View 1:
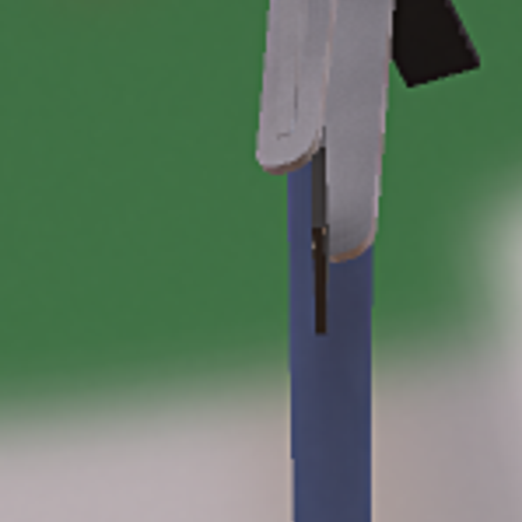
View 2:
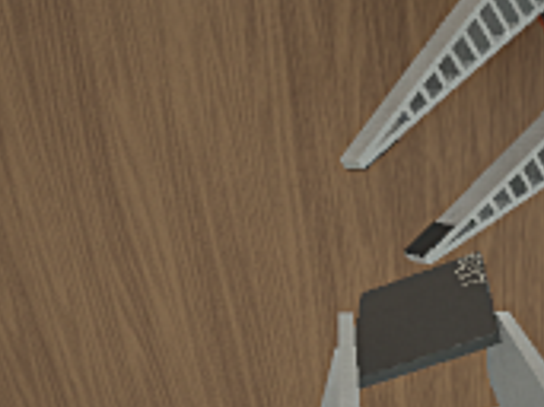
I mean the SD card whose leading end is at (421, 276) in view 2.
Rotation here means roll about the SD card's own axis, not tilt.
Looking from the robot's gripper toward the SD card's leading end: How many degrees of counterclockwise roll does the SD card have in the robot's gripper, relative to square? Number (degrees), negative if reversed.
24
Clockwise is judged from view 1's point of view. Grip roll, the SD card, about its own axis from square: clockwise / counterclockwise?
clockwise
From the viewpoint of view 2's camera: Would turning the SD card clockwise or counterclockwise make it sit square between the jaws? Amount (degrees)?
clockwise, 24°
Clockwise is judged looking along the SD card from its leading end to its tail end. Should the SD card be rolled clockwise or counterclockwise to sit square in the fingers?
counterclockwise
